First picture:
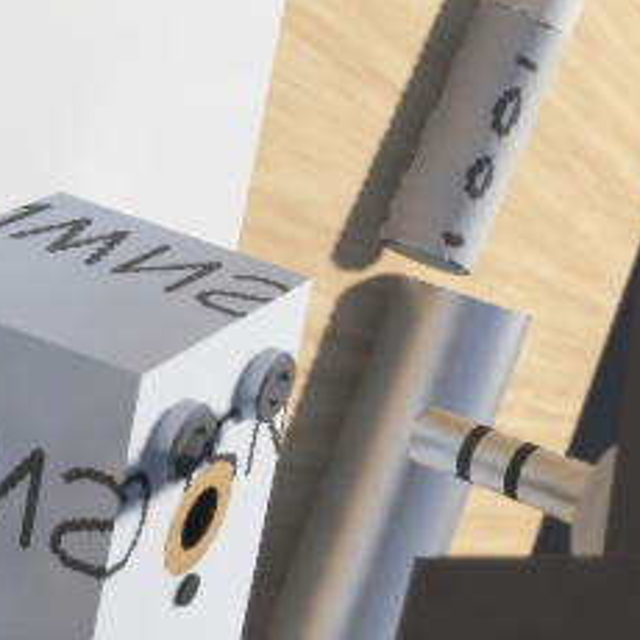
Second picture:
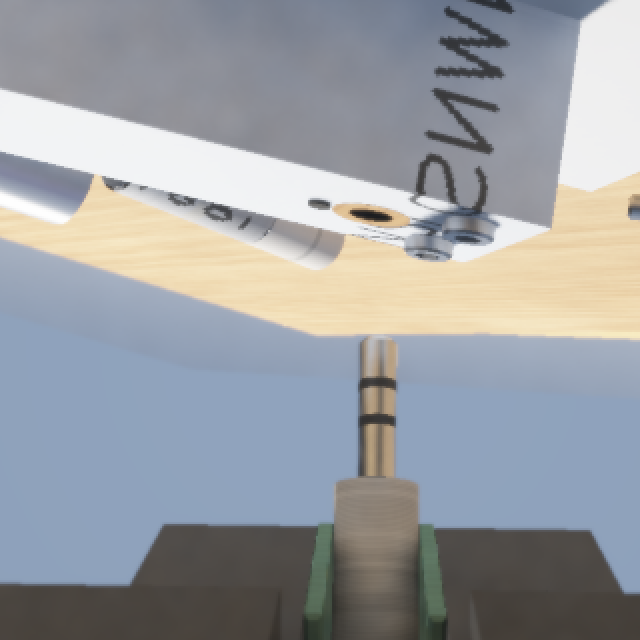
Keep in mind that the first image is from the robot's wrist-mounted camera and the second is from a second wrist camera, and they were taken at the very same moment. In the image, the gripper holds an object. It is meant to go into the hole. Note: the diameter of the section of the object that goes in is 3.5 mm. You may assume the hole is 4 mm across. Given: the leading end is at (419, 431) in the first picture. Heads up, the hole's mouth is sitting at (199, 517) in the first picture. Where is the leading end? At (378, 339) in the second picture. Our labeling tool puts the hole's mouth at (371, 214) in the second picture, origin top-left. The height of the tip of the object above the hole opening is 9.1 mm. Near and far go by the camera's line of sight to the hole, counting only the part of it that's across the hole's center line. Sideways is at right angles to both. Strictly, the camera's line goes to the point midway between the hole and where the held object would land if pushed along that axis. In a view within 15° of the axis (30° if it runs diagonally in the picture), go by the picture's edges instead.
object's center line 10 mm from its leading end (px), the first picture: (551, 482)
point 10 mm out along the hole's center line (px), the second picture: (352, 326)
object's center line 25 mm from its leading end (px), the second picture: (375, 608)
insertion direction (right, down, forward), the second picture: [0.16, -0.97, 0.15]
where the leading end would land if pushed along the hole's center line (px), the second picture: (393, 245)
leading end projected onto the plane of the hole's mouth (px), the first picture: (290, 385)
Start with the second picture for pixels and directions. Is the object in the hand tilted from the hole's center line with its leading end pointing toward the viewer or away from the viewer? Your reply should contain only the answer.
away
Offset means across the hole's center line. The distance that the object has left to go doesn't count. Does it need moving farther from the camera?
No.
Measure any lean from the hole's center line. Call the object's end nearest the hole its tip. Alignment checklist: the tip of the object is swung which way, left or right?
left
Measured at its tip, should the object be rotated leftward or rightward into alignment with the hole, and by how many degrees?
Rightward, 8°
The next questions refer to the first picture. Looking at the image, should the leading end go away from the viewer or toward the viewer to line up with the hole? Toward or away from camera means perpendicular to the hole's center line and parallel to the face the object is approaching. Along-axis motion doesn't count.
toward
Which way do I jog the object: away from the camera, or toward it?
toward
